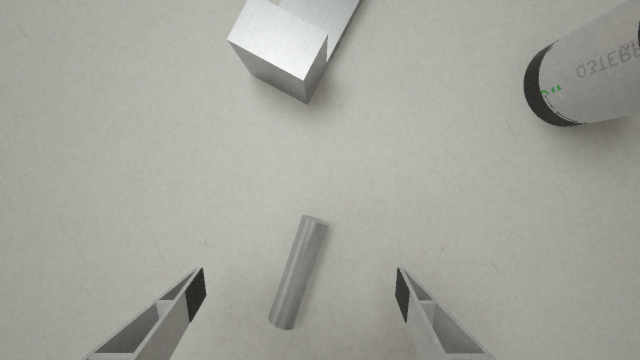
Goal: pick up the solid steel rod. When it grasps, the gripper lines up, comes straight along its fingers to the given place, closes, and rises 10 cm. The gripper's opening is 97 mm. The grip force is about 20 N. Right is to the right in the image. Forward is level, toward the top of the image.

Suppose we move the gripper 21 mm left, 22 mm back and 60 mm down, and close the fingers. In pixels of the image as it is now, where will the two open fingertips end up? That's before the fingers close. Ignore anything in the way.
(210, 280) and (345, 280)

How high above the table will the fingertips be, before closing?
7 mm

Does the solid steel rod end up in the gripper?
Yes.

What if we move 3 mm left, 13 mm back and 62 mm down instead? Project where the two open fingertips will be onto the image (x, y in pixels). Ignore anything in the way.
(235, 268) and (369, 268)

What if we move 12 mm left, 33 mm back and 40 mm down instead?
(210, 309) and (360, 309)

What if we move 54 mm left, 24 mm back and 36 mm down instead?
(141, 298) and (295, 299)

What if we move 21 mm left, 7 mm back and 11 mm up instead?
(152, 303) and (358, 304)

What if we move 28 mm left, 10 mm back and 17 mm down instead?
(167, 287) and (338, 287)

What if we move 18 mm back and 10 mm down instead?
(212, 308) and (390, 308)

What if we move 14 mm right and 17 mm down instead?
(240, 270) and (412, 270)
